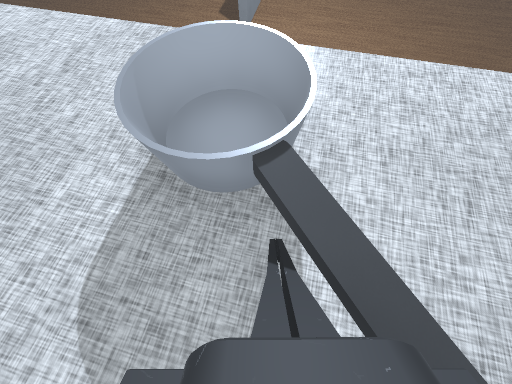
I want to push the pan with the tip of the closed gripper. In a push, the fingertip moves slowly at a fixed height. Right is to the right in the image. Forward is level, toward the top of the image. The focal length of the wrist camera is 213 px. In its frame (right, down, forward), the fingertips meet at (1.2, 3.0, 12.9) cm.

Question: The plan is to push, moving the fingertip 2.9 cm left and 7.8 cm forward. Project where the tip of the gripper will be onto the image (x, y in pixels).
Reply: (233, 138)

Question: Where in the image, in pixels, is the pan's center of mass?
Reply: (230, 124)

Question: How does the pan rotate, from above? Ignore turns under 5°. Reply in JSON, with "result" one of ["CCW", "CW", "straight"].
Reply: {"result": "straight"}

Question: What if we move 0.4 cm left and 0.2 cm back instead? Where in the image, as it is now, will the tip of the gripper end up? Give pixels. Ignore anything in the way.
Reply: (268, 245)
